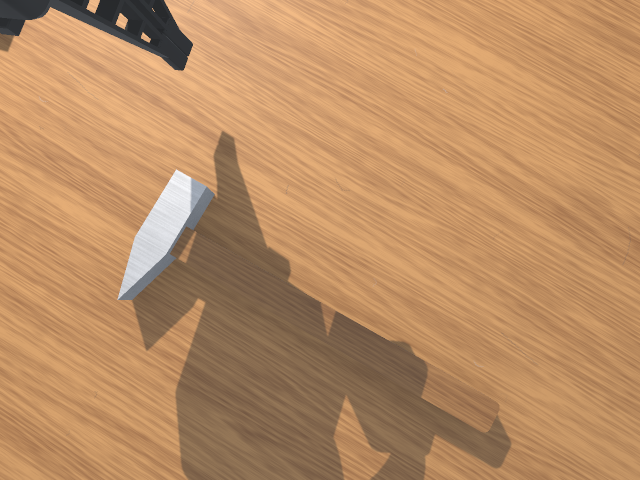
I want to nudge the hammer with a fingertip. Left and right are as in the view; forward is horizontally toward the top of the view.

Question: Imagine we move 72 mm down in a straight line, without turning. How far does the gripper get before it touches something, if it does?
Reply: About 34 mm
